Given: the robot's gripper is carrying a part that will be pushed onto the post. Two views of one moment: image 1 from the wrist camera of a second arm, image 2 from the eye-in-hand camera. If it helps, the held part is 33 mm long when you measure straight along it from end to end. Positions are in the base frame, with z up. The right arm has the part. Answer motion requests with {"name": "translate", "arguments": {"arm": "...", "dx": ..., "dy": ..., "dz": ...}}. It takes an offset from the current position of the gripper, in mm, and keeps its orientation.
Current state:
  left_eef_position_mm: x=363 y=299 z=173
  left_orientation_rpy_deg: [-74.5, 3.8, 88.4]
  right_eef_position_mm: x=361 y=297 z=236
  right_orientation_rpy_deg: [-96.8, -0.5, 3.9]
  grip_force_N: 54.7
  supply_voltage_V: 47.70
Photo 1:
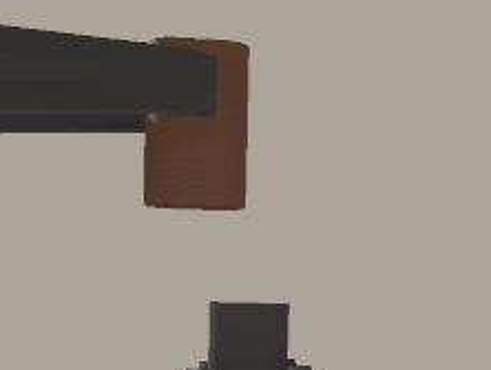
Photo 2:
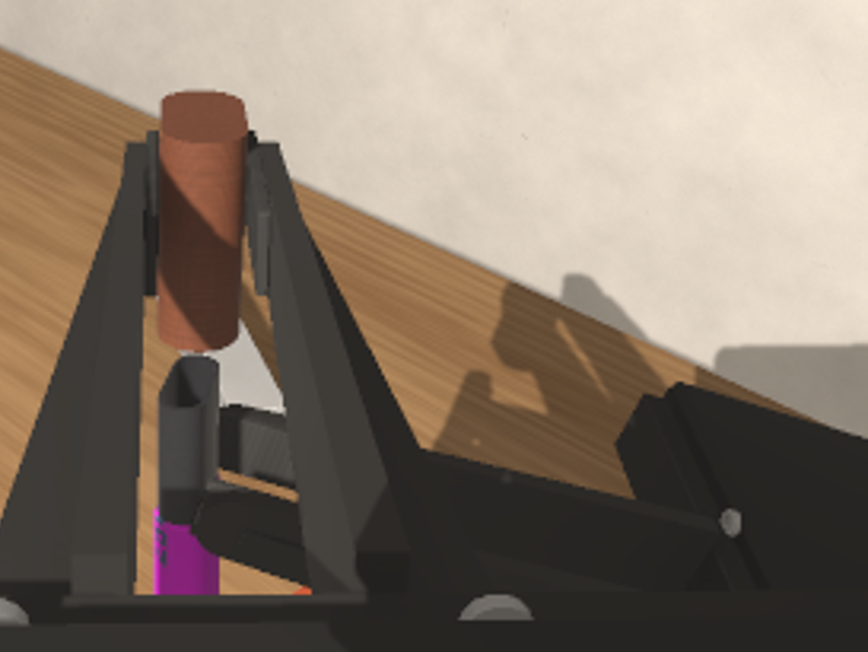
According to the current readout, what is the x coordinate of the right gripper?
361 mm
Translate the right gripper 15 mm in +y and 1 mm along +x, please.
{"name": "translate", "arguments": {"arm": "right", "dx": 1, "dy": 15, "dz": 0}}
